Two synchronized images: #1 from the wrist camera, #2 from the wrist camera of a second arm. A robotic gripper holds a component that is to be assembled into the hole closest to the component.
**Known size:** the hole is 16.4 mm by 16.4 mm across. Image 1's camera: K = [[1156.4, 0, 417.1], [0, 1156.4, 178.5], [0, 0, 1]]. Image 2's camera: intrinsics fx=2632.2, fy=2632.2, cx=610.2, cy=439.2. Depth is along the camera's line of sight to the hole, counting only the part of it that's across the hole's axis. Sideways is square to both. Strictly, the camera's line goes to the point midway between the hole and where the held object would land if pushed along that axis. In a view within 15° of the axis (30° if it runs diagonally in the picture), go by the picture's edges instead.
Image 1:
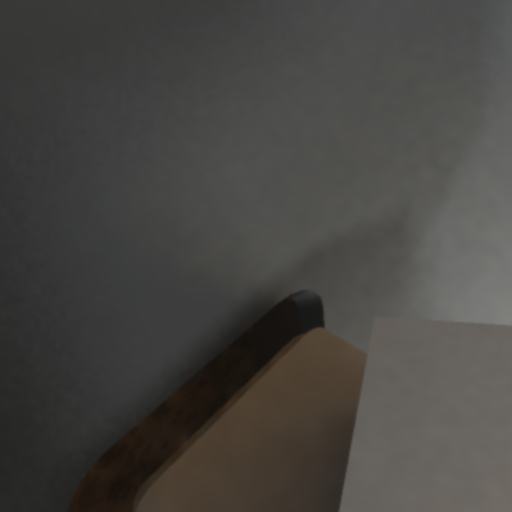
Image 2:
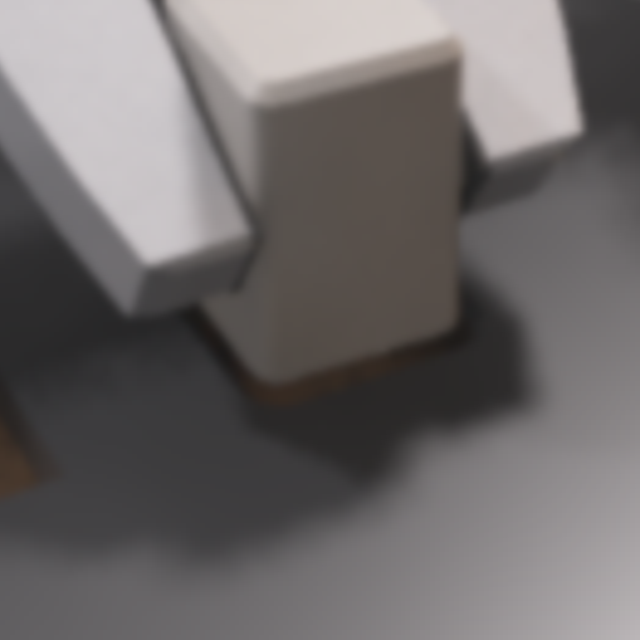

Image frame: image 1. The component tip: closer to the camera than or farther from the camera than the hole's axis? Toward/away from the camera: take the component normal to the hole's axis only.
farther
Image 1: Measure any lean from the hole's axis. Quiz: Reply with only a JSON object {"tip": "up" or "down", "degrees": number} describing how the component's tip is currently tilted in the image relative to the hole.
{"tip": "down", "degrees": 3}
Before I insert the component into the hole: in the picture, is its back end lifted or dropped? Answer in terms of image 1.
Lifted
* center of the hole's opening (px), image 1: [217, 473]
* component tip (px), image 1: [236, 477]
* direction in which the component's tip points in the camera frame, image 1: [-0.81, -0.39, 0.44]
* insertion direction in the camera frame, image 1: [-0.79, -0.43, 0.44]
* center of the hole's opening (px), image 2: [323, 302]
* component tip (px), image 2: [317, 304]
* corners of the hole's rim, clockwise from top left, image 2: [164, 275], [376, 209], [485, 330], [264, 404]
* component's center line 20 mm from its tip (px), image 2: [314, 54]
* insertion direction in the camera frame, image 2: [-0.02, 0.77, 0.64]
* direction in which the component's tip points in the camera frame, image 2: [-0.06, 0.76, 0.65]
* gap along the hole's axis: 1 mm
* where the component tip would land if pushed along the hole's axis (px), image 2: [317, 311]
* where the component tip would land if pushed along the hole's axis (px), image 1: [228, 471]
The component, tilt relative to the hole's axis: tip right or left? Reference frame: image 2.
left
